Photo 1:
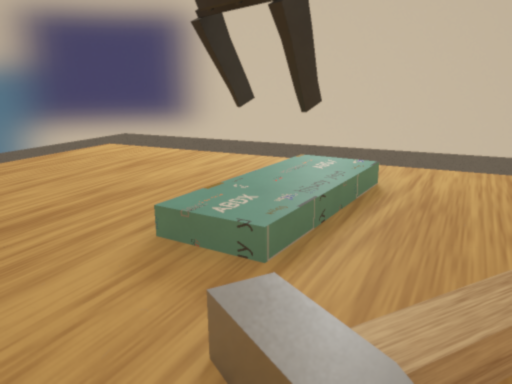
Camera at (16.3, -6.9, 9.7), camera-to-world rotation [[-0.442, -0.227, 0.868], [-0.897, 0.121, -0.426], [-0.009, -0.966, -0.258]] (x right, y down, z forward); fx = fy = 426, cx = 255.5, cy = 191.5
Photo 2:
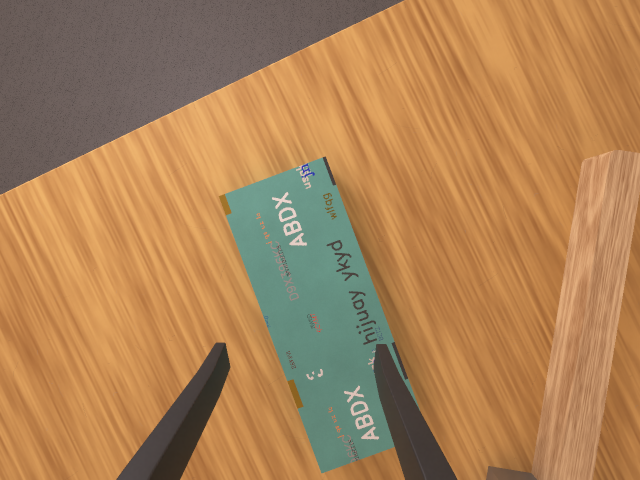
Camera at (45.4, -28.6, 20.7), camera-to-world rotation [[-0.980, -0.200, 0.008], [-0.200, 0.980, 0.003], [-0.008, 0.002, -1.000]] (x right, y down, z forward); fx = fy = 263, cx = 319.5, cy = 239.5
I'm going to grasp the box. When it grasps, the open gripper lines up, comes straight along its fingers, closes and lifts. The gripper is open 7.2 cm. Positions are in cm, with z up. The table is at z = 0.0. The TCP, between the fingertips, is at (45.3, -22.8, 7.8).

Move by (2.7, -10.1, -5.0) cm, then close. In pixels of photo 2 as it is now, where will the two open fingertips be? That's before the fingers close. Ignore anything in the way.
(244, 170) and (350, 170)

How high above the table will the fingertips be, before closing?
2.8 cm

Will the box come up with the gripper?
No

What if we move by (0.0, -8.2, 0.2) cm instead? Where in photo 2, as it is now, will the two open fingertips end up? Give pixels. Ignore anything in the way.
(260, 191) and (409, 191)

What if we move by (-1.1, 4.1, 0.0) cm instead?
(234, 442) and (380, 443)
